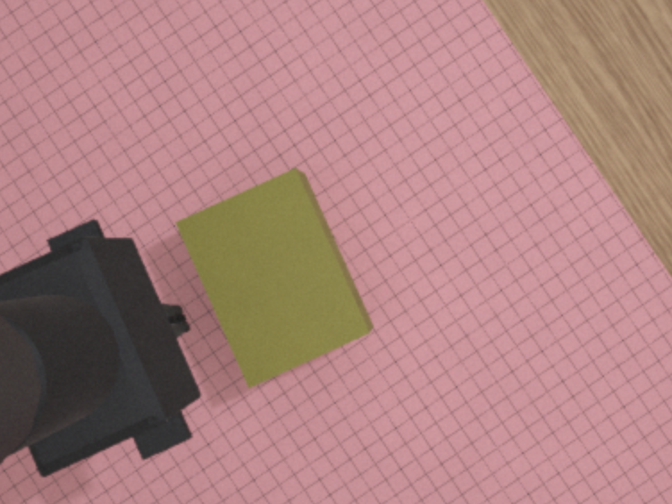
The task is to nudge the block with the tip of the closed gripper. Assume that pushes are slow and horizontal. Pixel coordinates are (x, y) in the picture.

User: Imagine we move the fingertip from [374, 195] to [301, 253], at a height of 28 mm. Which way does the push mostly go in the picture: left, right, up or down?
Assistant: left

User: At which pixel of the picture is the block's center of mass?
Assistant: [278, 276]

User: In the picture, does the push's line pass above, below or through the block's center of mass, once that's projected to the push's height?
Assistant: Through it

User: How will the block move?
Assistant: It slides along with almost no turn.
